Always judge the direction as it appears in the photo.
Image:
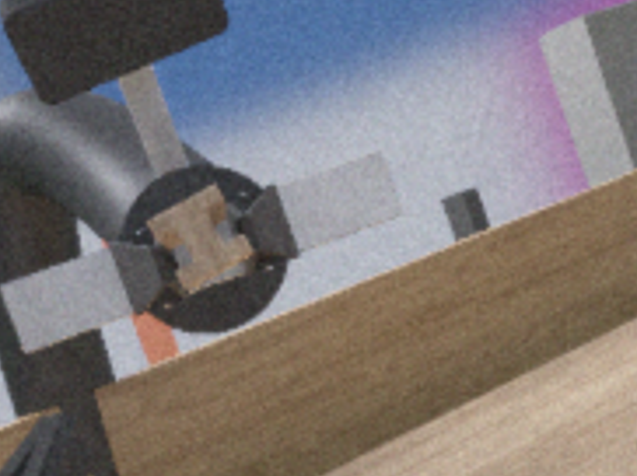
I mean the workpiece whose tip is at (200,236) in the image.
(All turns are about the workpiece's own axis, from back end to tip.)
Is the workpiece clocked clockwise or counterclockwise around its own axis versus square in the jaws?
Counterclockwise
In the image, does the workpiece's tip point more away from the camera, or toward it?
Toward
